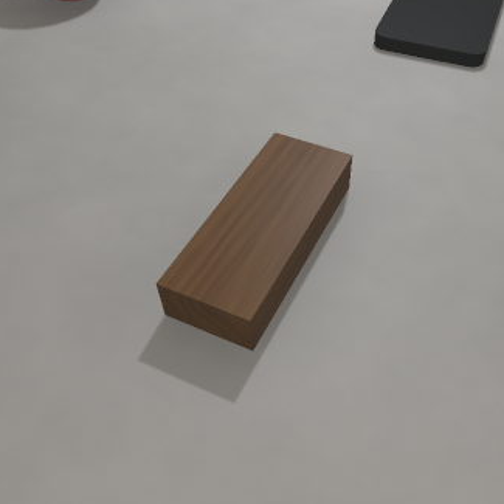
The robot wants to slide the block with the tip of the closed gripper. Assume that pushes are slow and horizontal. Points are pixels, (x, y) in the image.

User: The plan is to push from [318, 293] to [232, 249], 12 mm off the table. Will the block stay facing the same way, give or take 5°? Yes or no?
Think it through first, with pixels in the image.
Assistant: In the image, it goes mostly left.
The center of mass is at [265, 229].
The push's line passes below the center of mass.
Pushing left, below the center of mass, turns it clockwise.
Answer: No
